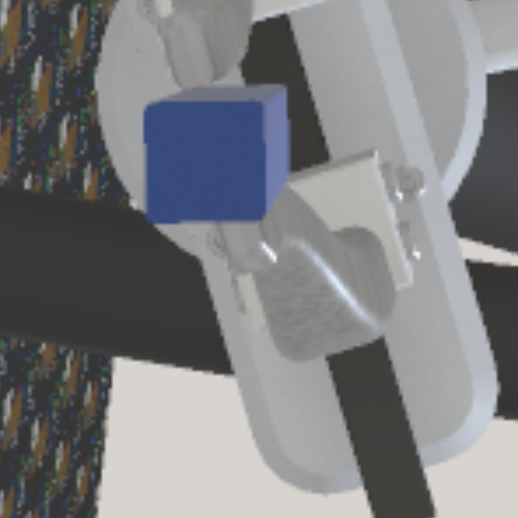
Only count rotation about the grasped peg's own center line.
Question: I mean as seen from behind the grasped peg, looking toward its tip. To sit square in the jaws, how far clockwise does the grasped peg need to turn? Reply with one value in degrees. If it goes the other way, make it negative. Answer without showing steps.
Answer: 16
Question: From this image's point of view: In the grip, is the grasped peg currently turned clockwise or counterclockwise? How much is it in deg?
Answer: clockwise, 16°
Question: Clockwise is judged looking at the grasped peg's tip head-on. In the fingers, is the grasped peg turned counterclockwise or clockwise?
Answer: clockwise
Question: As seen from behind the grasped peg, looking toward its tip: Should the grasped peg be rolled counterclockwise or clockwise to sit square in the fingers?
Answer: clockwise
